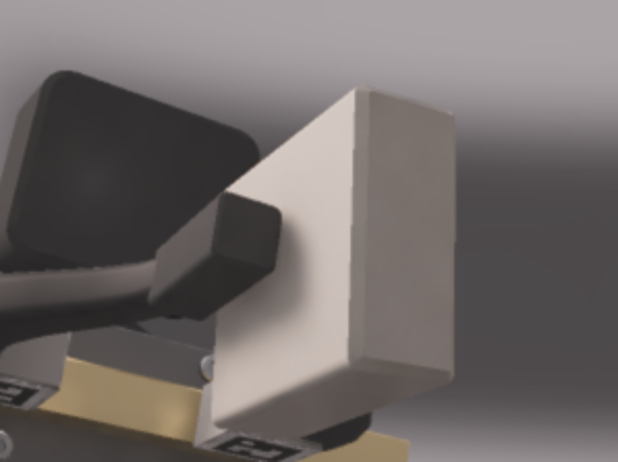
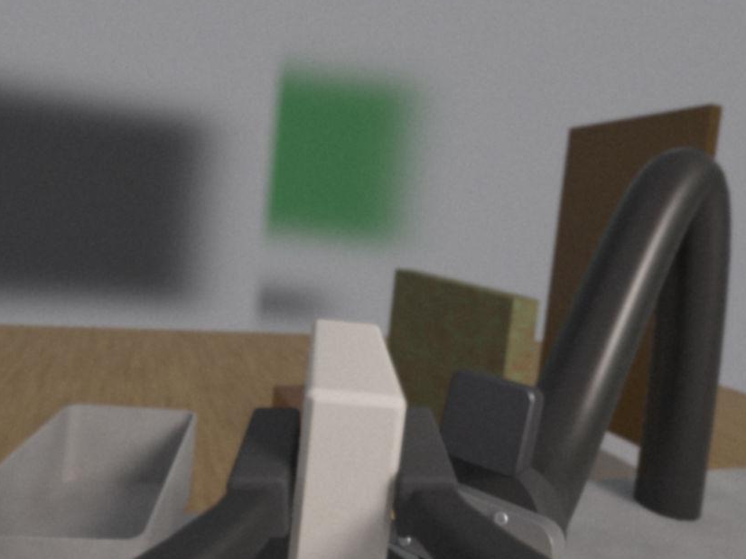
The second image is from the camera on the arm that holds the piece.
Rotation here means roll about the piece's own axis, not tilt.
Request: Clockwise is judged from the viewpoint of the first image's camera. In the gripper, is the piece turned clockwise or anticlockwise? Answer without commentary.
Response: Anticlockwise
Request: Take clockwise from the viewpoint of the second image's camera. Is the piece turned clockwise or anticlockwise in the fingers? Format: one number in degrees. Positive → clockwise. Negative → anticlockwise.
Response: 6
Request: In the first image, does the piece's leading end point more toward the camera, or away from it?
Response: Toward
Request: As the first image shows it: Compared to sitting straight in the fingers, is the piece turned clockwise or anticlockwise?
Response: Anticlockwise
